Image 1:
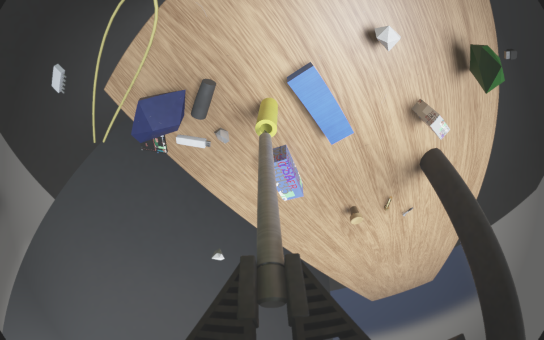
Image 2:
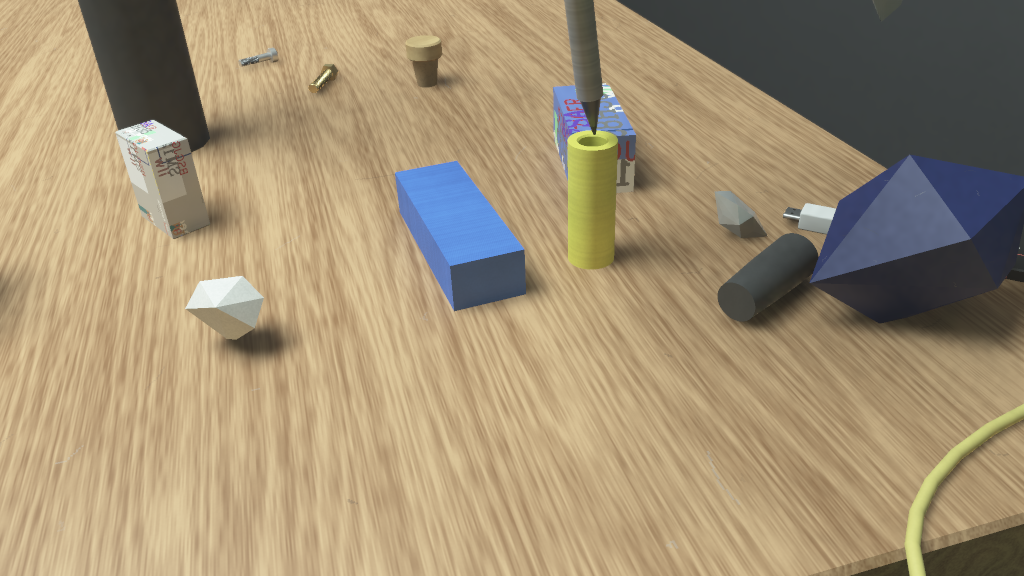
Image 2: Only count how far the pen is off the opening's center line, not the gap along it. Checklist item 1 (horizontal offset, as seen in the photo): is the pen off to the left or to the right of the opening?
Right
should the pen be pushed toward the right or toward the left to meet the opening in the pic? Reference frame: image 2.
toward the left
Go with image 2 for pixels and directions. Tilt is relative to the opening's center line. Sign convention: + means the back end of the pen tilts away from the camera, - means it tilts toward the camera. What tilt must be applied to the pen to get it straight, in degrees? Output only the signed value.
+8
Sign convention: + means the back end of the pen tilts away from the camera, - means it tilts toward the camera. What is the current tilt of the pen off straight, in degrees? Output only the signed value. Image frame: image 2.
-8
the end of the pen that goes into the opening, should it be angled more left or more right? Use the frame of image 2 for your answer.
left
